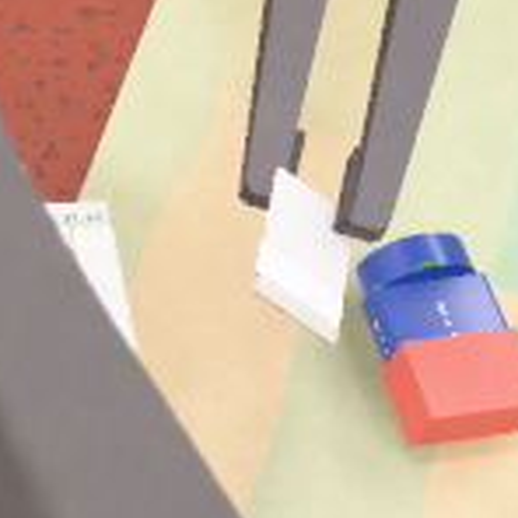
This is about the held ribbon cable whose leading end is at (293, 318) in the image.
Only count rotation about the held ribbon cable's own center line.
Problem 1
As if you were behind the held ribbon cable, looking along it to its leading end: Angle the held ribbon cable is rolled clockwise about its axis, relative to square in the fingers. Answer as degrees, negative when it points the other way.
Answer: -32
